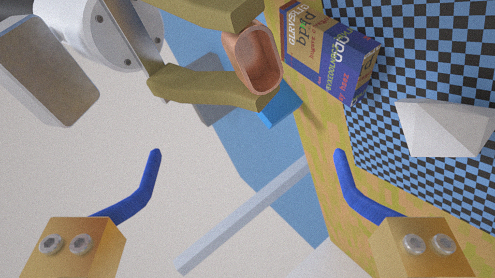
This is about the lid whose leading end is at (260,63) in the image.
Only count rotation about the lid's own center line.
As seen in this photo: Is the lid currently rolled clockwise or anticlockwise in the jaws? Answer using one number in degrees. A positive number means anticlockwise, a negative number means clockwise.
7
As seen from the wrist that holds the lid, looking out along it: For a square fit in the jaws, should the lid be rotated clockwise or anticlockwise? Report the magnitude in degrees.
7 degrees anticlockwise
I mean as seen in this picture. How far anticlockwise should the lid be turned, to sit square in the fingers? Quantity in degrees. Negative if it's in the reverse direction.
-7
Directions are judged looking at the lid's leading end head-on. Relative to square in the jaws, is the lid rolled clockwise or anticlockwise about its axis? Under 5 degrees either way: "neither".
Anticlockwise
